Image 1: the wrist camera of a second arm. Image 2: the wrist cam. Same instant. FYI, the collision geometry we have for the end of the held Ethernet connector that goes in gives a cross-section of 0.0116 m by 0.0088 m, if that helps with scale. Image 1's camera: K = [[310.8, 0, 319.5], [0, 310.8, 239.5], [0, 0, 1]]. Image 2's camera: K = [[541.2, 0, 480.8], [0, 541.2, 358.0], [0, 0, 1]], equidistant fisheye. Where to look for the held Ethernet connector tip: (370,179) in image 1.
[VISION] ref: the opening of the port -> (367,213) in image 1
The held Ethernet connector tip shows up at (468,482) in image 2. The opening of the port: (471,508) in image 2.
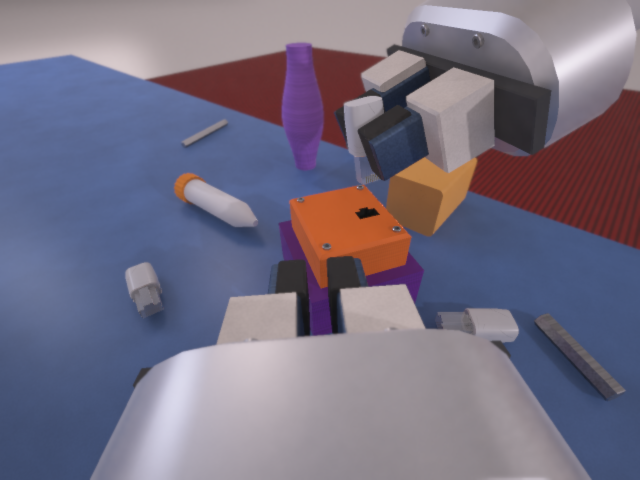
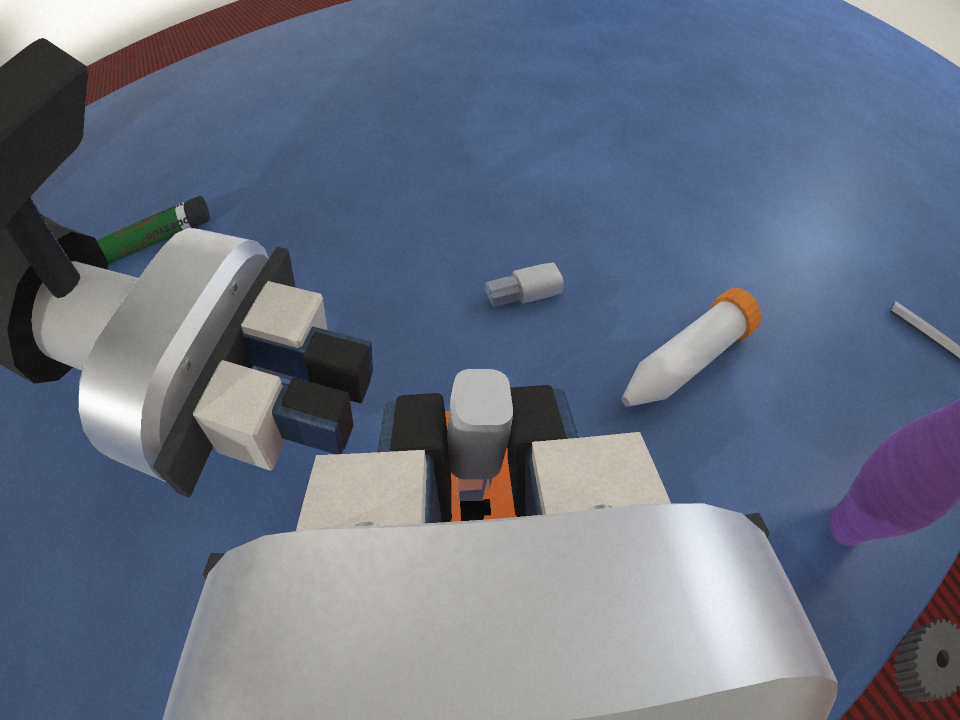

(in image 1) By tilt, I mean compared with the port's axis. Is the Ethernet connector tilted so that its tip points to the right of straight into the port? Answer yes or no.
yes

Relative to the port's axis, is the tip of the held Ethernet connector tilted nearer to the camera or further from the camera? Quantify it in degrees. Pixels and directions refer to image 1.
Nearer, 3.8 deg

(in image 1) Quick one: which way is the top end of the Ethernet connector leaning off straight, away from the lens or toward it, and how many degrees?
Away from the lens, 3.8°

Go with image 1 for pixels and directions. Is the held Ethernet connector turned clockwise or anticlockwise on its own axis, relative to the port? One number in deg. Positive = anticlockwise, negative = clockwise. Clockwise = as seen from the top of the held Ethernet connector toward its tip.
0.0
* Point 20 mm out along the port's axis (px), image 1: (370,180)
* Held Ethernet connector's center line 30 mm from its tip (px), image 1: (364,117)
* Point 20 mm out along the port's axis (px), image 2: (468,483)
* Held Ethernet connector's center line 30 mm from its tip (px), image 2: (479,415)
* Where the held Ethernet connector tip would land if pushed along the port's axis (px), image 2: (471,508)
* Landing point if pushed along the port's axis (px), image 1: (367,213)
